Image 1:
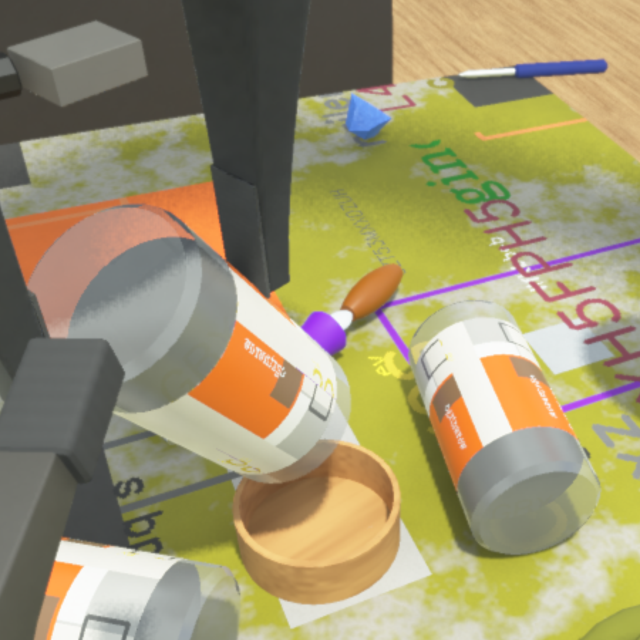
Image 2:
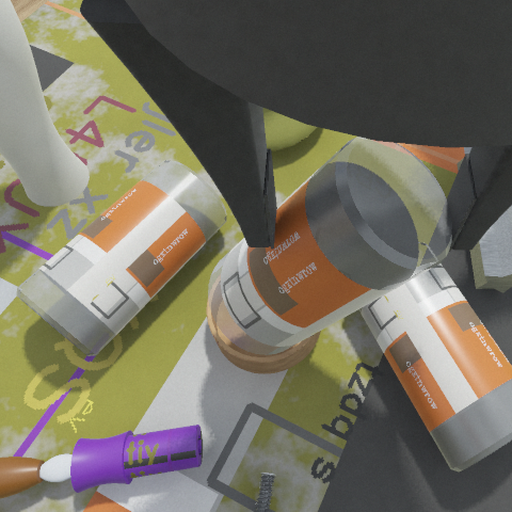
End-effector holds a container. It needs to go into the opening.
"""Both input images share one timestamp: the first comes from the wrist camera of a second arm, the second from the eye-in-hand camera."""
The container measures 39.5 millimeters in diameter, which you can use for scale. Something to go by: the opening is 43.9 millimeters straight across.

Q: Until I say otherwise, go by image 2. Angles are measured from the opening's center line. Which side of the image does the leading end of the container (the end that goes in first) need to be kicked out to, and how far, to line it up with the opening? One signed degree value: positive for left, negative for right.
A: -32°

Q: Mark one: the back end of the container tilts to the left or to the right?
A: right

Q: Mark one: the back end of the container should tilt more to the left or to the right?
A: left

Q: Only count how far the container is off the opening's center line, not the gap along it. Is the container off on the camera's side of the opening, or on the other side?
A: the camera's side

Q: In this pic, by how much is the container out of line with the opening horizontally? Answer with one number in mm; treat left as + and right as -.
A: +2.4 mm
